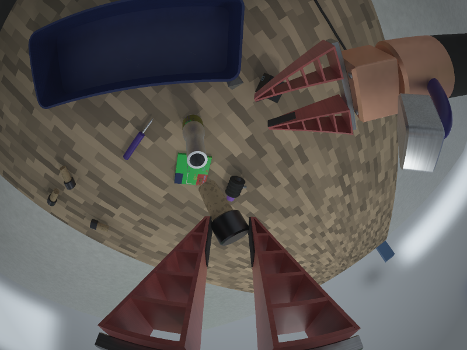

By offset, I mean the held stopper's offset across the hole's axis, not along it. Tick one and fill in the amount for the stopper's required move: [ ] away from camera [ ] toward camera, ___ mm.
Away from camera, 17.6 mm

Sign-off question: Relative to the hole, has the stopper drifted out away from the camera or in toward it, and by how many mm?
In toward the camera, 17.6 mm

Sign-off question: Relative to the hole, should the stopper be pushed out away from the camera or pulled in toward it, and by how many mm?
Out away from the camera, 17.6 mm

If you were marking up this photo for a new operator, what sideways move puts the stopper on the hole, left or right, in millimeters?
Left, 4.2 mm

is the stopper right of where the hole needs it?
yes

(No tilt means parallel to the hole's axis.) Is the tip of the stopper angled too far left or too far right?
Too far left

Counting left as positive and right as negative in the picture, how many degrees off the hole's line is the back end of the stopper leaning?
-16°

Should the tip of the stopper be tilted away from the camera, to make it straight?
Yes

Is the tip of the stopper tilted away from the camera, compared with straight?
No

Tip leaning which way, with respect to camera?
Toward the camera.
